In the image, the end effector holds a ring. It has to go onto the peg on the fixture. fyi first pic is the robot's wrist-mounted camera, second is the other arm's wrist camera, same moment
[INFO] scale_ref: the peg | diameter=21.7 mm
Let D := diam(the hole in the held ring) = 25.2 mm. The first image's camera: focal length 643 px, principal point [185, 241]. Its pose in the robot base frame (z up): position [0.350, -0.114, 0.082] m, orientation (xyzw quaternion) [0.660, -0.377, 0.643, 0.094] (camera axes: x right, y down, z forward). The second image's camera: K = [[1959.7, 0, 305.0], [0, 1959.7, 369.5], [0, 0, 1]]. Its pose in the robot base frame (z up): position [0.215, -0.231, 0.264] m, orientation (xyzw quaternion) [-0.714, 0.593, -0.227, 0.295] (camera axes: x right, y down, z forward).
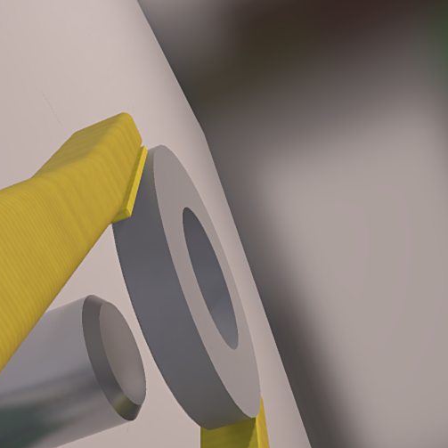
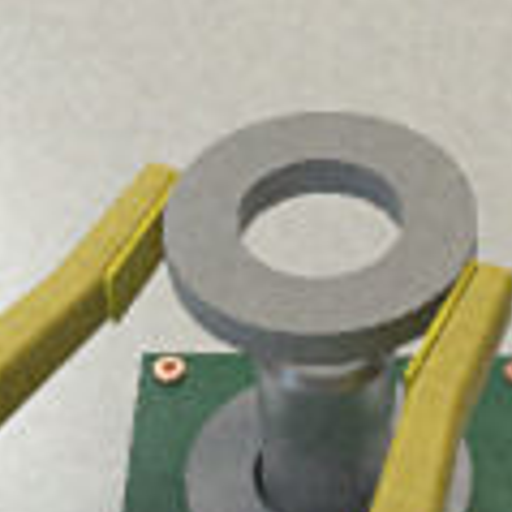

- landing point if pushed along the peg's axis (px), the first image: [117, 311]
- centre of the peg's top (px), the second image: [324, 335]
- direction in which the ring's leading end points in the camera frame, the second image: [0.04, 0.66, 0.75]
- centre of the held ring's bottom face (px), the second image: [321, 250]
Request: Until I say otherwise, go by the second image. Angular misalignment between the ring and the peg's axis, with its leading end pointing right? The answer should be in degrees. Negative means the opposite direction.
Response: 1
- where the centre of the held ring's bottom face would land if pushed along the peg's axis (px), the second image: [322, 298]
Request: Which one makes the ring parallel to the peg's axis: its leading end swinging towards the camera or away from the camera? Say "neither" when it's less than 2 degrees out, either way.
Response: towards
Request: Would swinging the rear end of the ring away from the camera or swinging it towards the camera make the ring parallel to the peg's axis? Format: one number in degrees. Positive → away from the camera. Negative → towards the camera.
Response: 3
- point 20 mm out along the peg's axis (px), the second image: [322, 238]
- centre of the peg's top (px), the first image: [123, 352]
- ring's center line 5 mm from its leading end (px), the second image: [320, 227]
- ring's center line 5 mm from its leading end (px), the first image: [198, 281]
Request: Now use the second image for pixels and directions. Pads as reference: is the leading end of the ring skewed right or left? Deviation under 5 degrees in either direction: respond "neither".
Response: neither
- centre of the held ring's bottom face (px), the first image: [171, 291]
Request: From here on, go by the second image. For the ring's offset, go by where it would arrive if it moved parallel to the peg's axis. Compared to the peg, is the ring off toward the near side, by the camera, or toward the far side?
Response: Toward the far side, 8 mm.
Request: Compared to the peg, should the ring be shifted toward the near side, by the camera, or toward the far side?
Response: Toward the near side, 8 mm.
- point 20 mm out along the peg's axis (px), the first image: [236, 310]
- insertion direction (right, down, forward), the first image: [-0.92, 0.36, 0.15]
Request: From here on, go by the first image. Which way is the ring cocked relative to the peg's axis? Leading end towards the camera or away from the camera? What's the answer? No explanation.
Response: away
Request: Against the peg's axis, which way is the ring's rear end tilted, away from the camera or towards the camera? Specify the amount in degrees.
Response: towards, 2 degrees
